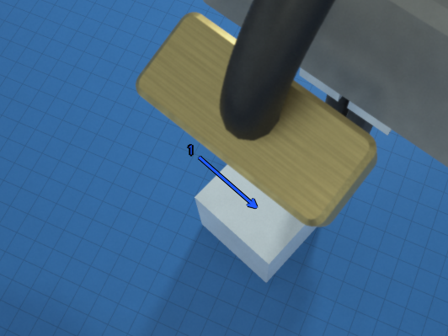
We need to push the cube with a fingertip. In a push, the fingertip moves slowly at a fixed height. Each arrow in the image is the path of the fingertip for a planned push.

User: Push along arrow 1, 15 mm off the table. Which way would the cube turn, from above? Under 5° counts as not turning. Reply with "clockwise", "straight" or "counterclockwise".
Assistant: straight
